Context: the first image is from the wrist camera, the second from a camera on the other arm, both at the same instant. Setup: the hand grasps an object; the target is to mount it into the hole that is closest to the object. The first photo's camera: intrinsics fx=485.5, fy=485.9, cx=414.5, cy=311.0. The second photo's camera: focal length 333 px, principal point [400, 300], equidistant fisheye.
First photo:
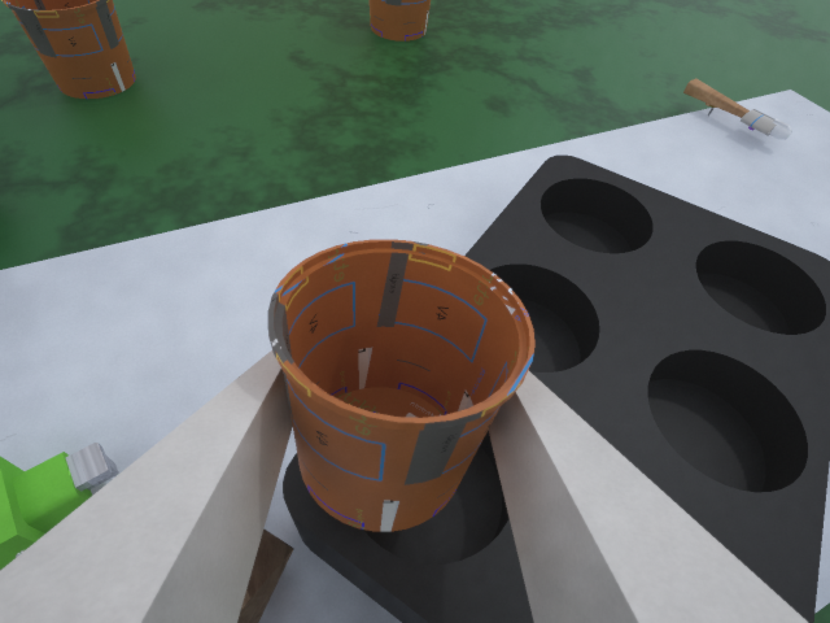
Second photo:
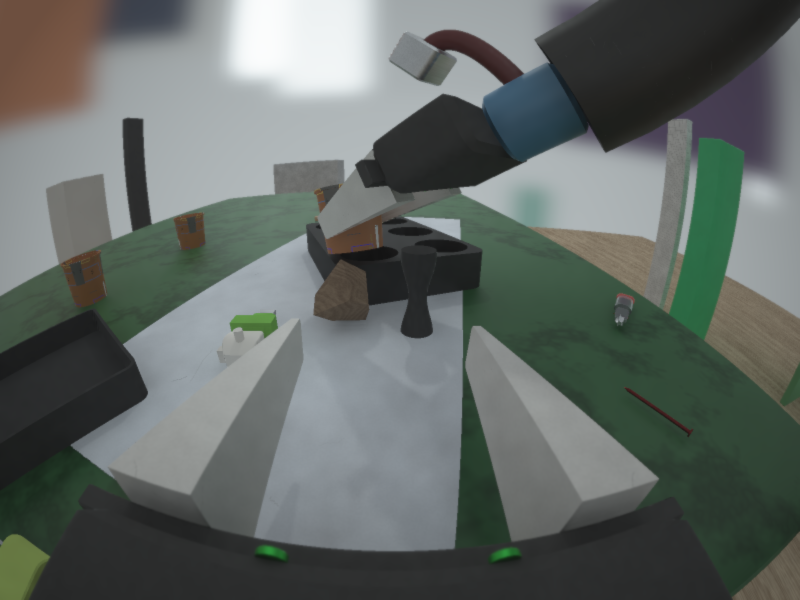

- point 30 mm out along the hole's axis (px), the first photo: [444, 419]
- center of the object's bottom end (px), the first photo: [382, 450]
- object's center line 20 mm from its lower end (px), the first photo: [390, 403]
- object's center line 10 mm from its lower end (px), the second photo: [353, 236]
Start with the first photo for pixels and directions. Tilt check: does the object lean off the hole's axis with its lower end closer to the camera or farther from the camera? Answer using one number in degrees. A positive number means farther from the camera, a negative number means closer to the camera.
-11
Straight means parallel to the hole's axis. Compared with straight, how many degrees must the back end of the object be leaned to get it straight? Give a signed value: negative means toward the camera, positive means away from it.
-11°
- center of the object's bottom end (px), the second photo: [355, 249]
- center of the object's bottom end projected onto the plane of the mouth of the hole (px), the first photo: [382, 458]
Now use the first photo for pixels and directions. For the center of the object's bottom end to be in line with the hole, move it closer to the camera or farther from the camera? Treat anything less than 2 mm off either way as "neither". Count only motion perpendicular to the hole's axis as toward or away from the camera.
neither
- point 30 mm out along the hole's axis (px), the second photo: [368, 215]
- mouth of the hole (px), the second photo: [369, 252]
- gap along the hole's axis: 5.5 mm
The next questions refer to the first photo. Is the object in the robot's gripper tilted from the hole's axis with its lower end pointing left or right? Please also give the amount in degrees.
2° left
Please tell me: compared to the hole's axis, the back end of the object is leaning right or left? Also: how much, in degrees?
2° right
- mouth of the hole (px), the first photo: [431, 468]
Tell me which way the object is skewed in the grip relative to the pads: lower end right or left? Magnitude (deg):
4° left
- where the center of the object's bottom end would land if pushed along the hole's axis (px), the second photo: [355, 256]
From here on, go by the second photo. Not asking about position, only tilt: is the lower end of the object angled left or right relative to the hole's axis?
right
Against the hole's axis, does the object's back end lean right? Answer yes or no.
no
